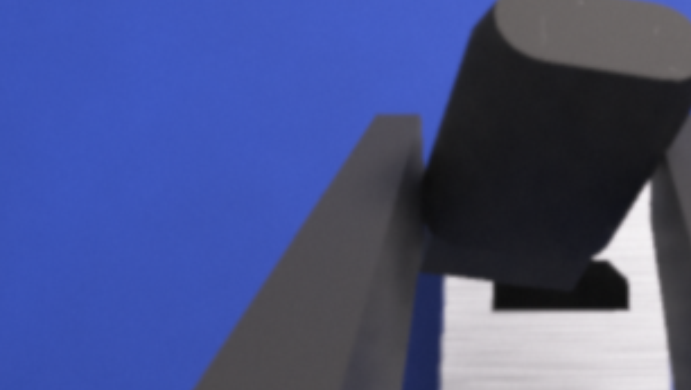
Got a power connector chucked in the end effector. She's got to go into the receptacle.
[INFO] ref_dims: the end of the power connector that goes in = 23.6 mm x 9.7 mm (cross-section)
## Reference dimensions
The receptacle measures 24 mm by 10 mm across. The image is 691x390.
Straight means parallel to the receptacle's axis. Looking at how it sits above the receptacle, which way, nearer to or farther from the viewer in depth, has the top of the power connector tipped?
Away from the viewer

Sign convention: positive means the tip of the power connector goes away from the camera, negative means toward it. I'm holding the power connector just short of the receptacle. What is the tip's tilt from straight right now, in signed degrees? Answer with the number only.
-7

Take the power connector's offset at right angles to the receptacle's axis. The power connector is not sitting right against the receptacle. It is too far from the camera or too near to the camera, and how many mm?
Too near to the camera, by 4 mm.

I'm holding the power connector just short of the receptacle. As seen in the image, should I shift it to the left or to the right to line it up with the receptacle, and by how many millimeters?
To the right, 10 mm

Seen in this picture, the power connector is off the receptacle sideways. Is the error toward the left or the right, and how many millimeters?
Toward the left, 10 mm

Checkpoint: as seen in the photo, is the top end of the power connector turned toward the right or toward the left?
right
